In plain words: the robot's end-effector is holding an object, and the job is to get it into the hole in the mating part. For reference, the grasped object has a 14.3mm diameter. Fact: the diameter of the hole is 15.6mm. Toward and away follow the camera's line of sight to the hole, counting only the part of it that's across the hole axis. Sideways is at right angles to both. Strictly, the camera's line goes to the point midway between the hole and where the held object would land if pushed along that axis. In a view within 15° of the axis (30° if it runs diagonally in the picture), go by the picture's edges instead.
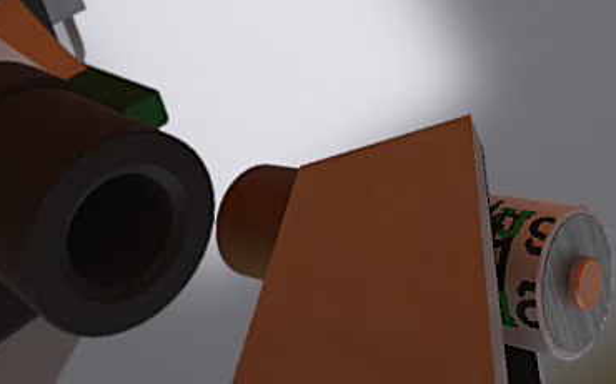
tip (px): [257, 218]
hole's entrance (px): [127, 232]
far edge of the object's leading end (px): [292, 239]
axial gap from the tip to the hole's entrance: 16.5 mm
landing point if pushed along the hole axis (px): [194, 187]
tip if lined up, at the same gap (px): [188, 270]
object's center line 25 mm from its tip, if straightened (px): [381, 279]
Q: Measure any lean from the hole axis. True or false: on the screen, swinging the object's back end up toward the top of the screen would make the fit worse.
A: True
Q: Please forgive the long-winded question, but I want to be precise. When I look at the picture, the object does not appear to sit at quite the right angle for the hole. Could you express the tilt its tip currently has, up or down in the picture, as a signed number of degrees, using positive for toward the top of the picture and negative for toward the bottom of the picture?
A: -9°
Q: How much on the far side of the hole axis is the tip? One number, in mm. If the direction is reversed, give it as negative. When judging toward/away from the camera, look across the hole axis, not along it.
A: +5.7
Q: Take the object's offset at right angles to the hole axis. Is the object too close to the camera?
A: No.
